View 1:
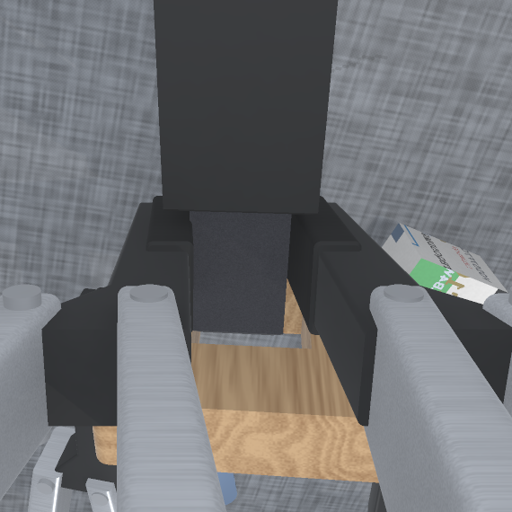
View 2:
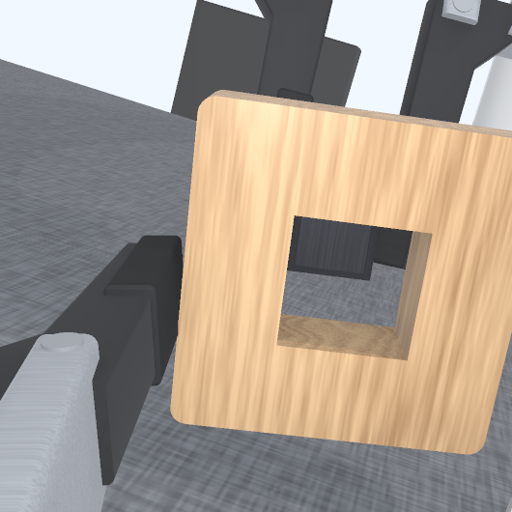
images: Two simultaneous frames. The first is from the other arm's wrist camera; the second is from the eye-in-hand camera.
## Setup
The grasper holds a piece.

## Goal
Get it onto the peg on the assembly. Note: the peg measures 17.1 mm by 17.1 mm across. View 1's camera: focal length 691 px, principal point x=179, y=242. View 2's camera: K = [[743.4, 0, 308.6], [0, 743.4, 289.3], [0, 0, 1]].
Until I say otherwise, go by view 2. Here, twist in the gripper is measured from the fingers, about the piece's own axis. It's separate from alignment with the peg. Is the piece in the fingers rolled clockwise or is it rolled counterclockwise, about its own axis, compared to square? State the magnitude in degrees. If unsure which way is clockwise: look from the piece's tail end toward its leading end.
Clockwise, 8°
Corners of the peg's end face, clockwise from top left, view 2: x=304, y=197, x=374, y=206, x=363, y=273, x=295, y=265
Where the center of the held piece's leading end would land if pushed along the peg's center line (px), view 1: x=252, y=298
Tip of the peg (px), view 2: x=334, y=236
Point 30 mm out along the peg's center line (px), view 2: x=347, y=284

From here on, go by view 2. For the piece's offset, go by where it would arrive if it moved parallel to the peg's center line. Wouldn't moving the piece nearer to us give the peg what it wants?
Yes

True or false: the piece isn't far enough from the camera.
False
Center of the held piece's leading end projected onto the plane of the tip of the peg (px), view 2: x=344, y=260
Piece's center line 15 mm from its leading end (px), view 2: x=352, y=288
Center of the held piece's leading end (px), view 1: x=251, y=308
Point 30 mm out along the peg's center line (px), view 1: x=236, y=417

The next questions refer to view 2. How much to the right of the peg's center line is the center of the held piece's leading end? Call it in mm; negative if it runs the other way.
0.6

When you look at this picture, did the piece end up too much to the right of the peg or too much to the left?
right
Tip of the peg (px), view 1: x=238, y=311
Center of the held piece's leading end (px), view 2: x=345, y=263
